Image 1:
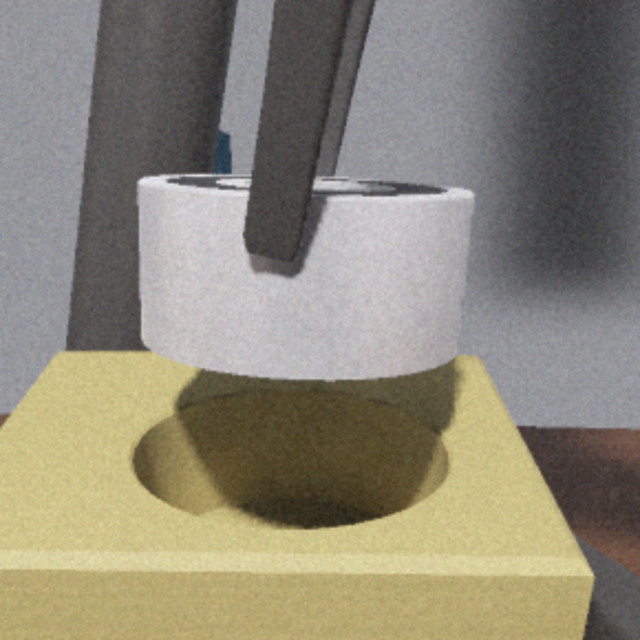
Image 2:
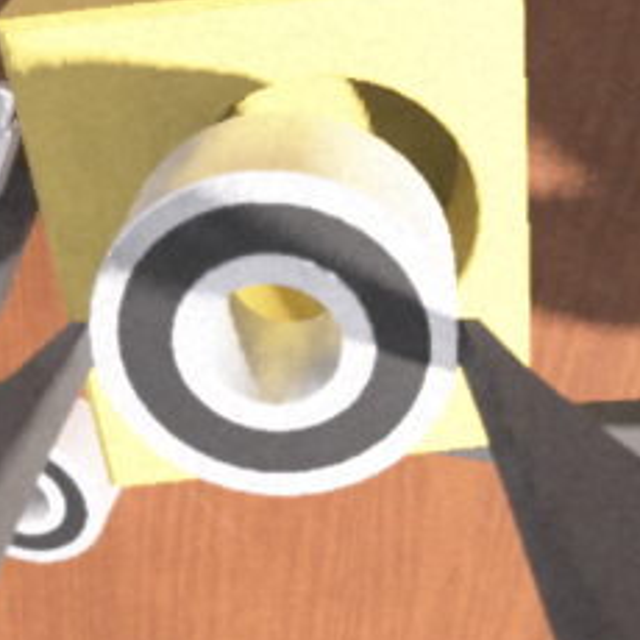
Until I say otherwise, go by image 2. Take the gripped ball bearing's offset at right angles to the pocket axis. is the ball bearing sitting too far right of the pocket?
no
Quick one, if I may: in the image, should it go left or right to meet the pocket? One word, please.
right
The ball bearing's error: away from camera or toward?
Toward the camera.
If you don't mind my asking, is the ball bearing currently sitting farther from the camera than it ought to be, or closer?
closer
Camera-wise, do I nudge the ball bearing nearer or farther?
farther
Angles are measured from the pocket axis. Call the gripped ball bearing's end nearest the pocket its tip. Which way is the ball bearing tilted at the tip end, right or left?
Right
